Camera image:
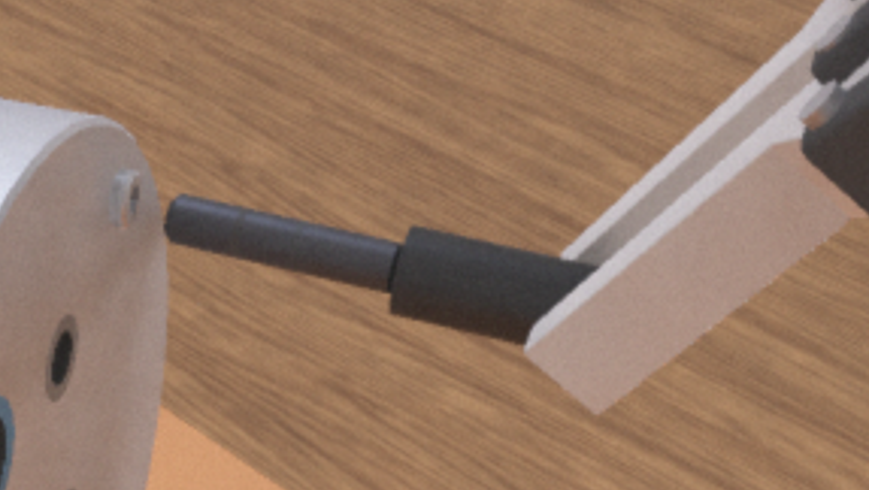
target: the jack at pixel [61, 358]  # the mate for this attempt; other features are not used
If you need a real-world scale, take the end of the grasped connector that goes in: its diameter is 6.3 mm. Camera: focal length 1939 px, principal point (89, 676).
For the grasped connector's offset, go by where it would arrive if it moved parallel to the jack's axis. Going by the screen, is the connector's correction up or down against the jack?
The correction is down on the screen.

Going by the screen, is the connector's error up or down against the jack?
The error is up on the screen.

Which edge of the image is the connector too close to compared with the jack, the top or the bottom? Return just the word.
top

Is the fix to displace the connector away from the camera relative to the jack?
No

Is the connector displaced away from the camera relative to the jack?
Yes

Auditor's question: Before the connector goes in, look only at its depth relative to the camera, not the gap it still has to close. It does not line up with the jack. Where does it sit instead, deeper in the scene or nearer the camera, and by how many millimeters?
Deeper in the scene, 26.3 mm

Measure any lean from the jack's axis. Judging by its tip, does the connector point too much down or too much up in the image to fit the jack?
up

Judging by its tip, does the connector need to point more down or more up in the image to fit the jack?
down
